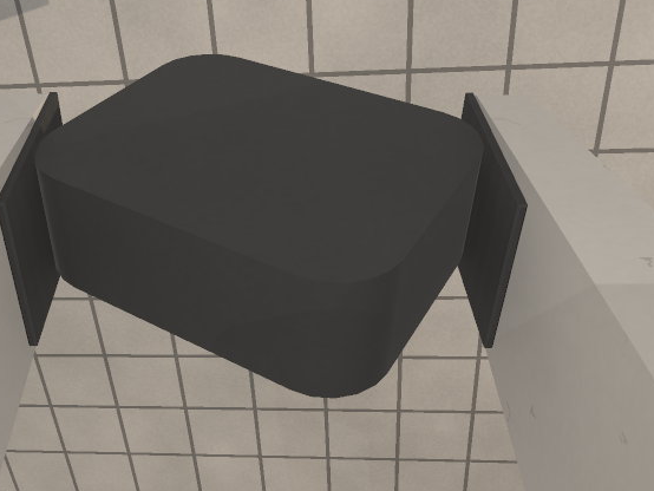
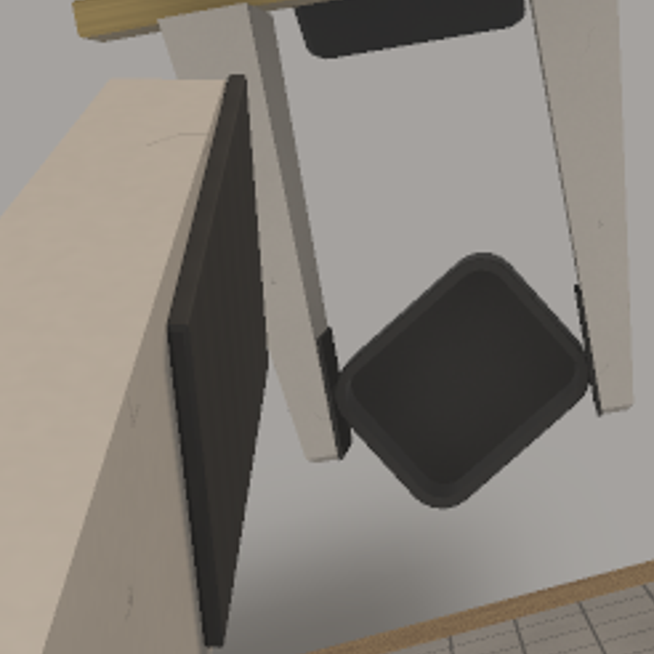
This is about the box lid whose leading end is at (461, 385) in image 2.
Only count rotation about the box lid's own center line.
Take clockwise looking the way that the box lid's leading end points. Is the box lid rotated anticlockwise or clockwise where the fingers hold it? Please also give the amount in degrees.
31.8 degrees clockwise
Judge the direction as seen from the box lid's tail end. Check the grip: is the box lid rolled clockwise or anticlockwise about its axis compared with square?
clockwise
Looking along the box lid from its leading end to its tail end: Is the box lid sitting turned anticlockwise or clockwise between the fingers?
anticlockwise
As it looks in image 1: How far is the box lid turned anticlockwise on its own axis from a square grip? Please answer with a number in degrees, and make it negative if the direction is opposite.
-31.8
